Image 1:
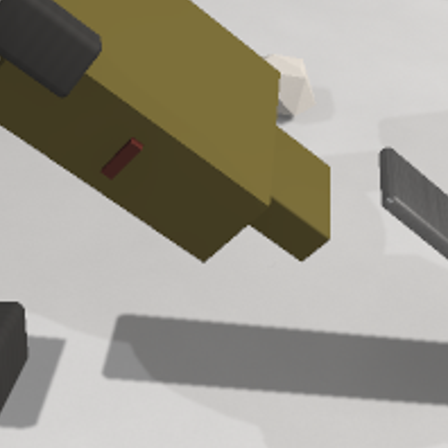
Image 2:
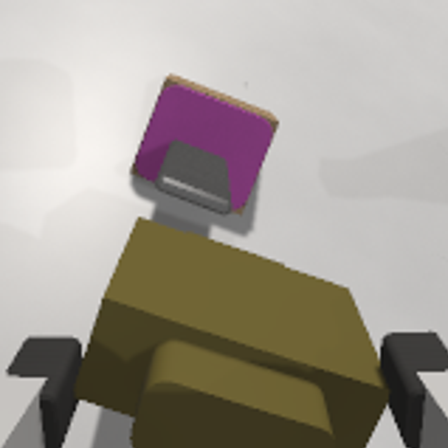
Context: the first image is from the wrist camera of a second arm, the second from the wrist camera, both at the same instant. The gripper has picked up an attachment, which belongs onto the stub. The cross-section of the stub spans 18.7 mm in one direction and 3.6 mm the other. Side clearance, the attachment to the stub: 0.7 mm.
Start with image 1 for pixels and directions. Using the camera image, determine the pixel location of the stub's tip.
(383, 173)

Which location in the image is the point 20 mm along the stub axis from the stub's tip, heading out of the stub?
(312, 114)

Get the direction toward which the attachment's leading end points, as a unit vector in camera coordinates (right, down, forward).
[0.76, 0.56, 0.33]

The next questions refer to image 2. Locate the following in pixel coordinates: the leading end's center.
(230, 263)

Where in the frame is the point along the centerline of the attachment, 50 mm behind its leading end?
(231, 357)

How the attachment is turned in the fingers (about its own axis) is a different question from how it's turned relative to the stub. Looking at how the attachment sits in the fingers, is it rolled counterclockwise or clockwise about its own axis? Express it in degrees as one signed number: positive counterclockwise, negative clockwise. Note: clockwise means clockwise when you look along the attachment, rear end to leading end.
-20

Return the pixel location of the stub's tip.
(193, 196)

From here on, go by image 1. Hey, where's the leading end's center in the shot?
(316, 212)

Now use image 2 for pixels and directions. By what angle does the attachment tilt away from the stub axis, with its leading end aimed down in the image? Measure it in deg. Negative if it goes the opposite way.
-1

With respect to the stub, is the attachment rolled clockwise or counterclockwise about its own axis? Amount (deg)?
counterclockwise, 2°

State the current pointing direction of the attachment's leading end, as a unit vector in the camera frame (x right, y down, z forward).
[0.00, -0.26, 0.97]

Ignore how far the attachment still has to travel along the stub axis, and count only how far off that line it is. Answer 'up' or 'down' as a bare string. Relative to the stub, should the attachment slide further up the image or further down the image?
up

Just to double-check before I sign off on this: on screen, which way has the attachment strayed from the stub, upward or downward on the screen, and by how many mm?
Downward, 13.2 mm

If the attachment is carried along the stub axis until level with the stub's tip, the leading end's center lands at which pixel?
(229, 252)

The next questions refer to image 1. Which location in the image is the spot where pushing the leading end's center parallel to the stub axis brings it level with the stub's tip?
(350, 238)

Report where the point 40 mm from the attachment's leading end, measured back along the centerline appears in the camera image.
(149, 88)
